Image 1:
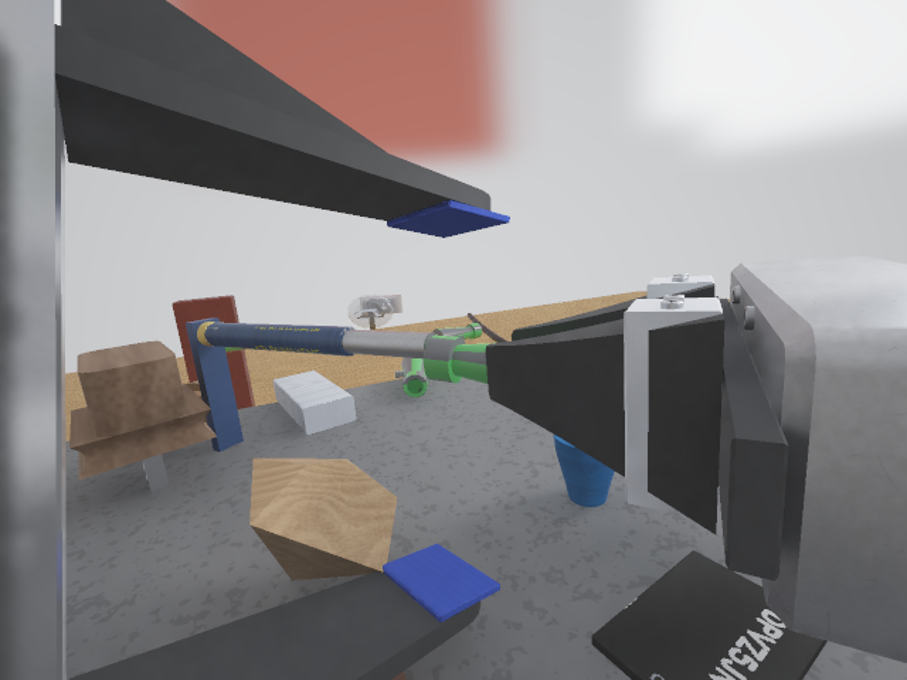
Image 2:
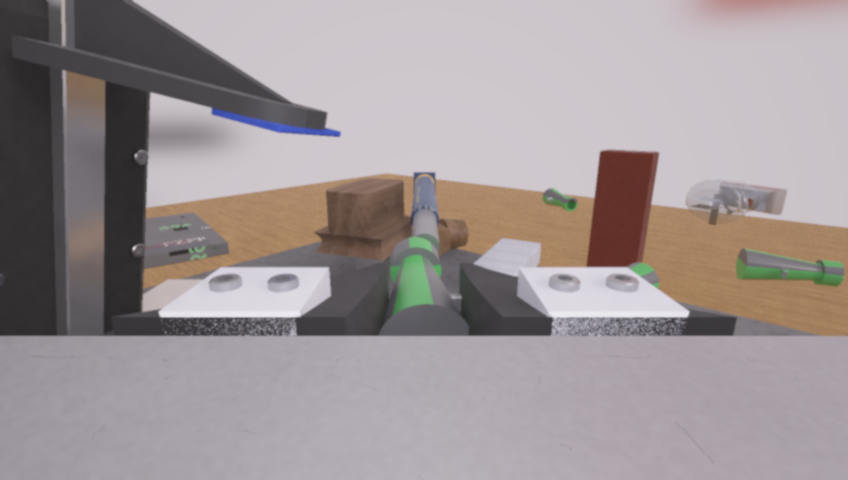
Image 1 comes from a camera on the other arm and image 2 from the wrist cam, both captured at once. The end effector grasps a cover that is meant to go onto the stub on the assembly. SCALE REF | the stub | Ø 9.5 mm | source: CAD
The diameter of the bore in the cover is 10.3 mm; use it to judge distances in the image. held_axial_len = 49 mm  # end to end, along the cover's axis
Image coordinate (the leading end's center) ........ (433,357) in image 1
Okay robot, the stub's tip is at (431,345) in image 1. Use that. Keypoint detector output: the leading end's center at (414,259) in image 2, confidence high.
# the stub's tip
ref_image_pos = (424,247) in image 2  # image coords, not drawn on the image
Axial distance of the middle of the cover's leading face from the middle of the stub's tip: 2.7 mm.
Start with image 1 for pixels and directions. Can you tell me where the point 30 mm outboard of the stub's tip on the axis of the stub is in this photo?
(511,350)
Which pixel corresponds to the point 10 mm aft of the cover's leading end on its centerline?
(460,360)
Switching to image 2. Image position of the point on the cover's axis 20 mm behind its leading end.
(417,287)
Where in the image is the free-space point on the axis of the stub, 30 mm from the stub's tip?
(425,282)
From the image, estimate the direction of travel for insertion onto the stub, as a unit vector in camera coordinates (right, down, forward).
[0.00, -0.28, 0.96]
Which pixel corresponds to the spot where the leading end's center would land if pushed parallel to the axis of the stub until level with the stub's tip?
(414,256)
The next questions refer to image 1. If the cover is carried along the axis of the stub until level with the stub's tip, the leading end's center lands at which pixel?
(426,356)
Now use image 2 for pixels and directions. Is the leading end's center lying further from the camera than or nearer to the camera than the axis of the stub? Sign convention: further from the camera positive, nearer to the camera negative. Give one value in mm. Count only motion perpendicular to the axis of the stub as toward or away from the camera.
+3
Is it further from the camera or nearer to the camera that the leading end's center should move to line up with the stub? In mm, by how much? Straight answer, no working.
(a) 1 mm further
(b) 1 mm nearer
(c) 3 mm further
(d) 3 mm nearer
d
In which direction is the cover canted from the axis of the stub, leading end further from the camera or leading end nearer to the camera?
nearer
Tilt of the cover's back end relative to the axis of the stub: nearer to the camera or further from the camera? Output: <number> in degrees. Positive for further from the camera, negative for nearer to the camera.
+3
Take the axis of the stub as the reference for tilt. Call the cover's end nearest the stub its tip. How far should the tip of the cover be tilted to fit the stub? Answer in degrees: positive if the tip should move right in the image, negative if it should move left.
+4°
